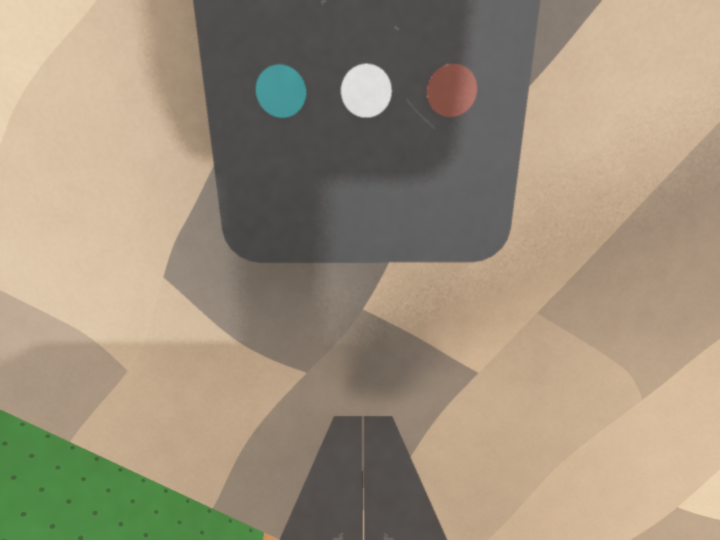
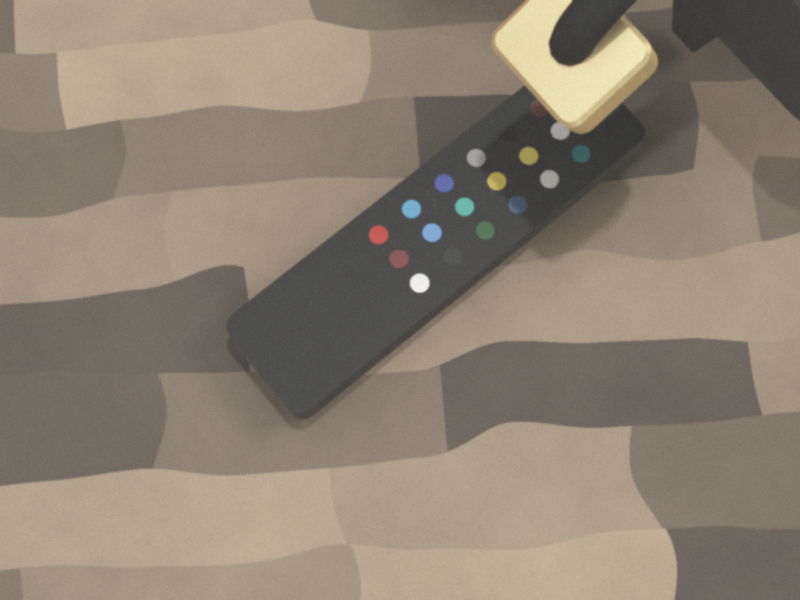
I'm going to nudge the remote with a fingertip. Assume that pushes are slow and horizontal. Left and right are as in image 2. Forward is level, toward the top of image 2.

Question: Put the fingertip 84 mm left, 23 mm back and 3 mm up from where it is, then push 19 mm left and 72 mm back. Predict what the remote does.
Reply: It slides, and turns clockwise by about 10° (seen from above).
